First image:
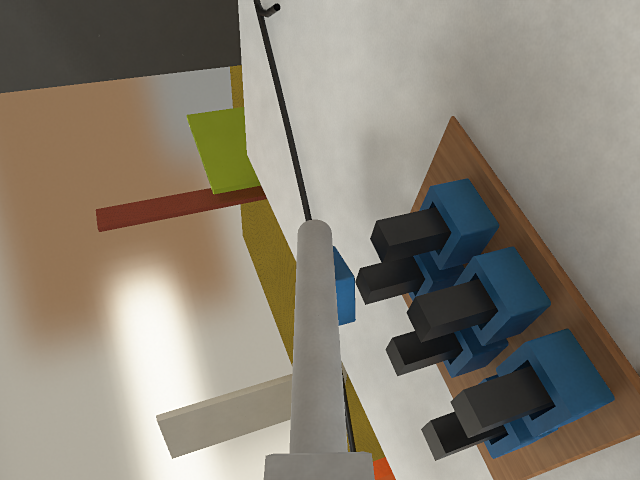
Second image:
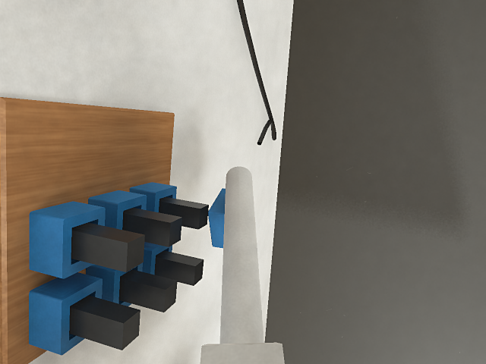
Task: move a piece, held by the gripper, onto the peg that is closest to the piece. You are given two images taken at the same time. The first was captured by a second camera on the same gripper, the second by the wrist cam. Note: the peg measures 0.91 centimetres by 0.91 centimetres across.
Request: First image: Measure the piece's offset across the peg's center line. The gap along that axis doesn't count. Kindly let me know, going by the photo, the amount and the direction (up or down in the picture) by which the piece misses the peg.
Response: Up, 2.6 mm
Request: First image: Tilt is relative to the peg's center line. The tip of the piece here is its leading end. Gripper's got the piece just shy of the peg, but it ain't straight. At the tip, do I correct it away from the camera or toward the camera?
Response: Away
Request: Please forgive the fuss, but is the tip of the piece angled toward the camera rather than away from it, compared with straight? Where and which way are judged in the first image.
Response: Yes
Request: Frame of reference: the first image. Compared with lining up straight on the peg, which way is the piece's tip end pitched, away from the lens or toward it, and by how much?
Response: Toward the lens, 3.4°
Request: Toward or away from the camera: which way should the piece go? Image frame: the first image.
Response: Toward the camera
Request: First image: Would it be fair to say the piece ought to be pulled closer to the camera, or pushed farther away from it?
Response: pulled
